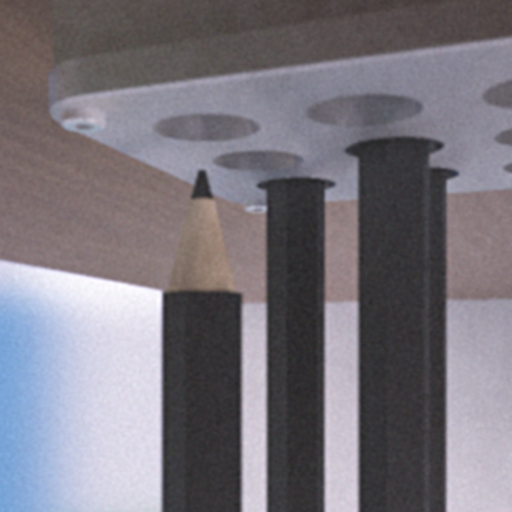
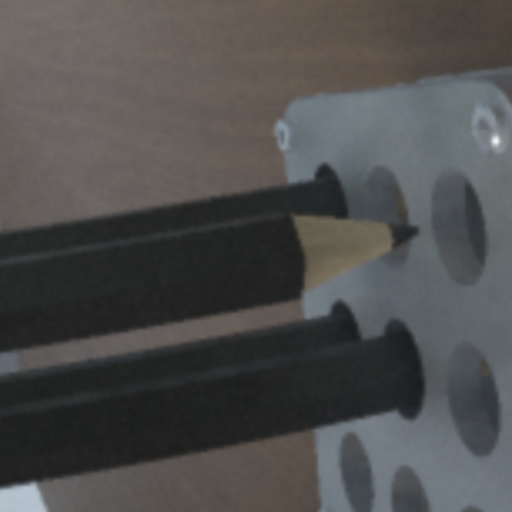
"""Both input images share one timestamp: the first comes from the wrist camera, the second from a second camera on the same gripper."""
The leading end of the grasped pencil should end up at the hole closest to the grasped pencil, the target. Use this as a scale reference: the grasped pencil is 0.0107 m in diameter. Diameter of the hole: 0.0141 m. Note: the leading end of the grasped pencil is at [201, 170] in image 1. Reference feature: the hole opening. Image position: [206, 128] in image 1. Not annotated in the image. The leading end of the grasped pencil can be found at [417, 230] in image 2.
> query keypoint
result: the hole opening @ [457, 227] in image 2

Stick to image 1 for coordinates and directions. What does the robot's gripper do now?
It's lined up and straight, so slide it straight in.
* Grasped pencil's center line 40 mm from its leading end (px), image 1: [201, 474]
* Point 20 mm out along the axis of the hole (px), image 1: [206, 280]
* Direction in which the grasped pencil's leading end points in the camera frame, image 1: [0.00, -1.00, 0.00]
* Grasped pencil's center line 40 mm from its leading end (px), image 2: [82, 292]
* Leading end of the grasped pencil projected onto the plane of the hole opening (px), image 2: [458, 222]
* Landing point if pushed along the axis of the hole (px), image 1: [201, 128]
